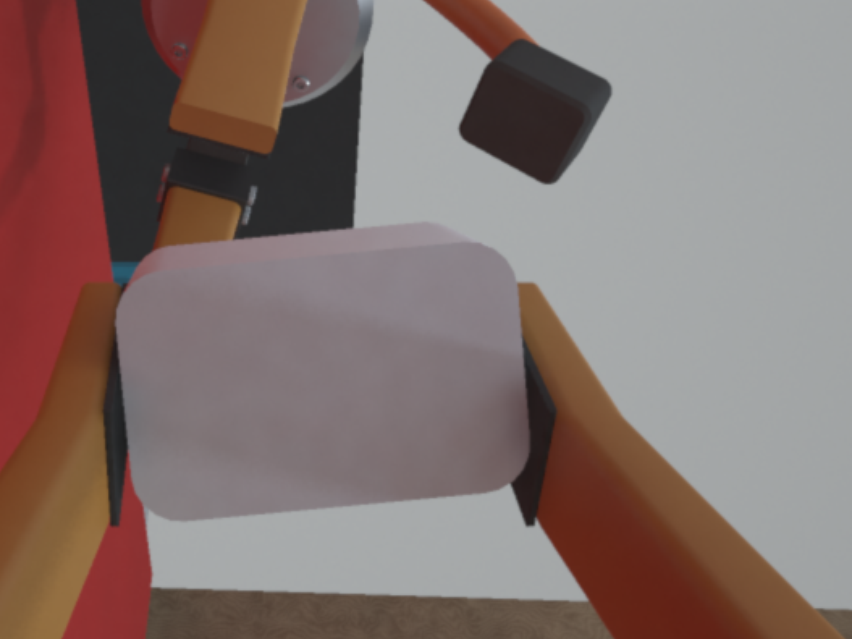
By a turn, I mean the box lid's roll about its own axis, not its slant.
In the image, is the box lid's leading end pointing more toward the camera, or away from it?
away
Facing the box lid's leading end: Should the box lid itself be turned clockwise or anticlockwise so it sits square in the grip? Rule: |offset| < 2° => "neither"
anticlockwise
